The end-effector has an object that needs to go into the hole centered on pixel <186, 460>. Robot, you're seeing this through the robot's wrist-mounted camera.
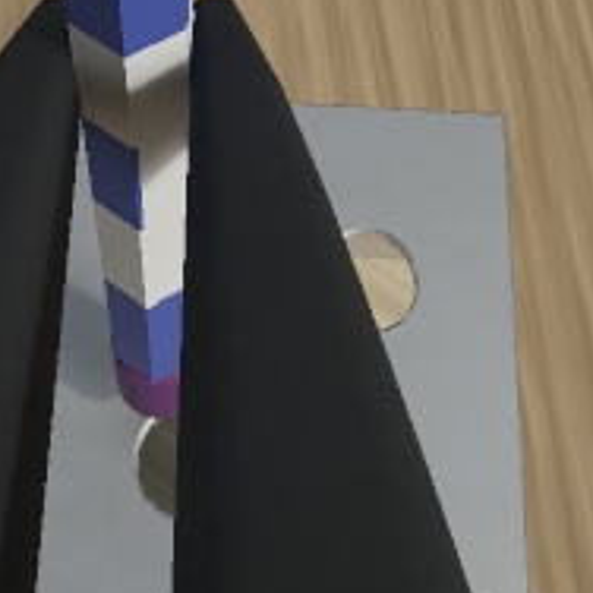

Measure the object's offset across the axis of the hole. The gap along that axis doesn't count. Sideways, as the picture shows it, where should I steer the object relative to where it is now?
Further right

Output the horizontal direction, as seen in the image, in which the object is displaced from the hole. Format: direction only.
left

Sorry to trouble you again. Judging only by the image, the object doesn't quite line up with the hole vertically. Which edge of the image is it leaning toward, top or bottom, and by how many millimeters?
Top, 6.5 mm

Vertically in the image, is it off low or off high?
High
